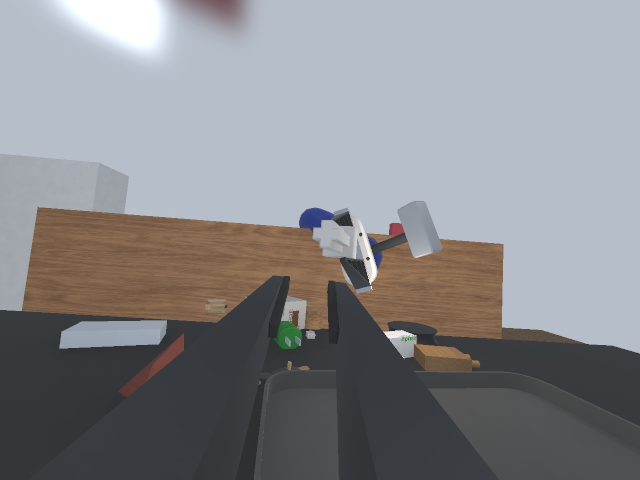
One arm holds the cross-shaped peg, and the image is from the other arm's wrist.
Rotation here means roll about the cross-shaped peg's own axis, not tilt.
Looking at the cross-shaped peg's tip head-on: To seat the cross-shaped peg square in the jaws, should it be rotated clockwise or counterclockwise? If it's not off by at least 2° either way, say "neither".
counterclockwise

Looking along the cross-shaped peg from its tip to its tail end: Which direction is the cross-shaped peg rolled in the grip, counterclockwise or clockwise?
clockwise

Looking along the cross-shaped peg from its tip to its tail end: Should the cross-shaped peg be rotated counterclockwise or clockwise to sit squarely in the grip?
counterclockwise
